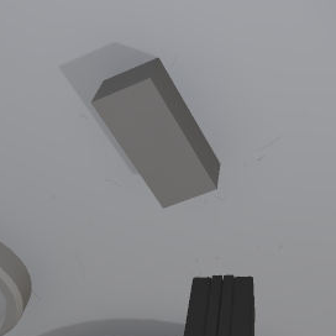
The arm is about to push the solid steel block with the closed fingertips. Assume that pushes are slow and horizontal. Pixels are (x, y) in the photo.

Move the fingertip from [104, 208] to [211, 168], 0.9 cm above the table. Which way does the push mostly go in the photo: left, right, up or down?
right

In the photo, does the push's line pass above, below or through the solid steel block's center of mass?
Below it

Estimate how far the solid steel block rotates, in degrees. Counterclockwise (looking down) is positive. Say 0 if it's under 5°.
40
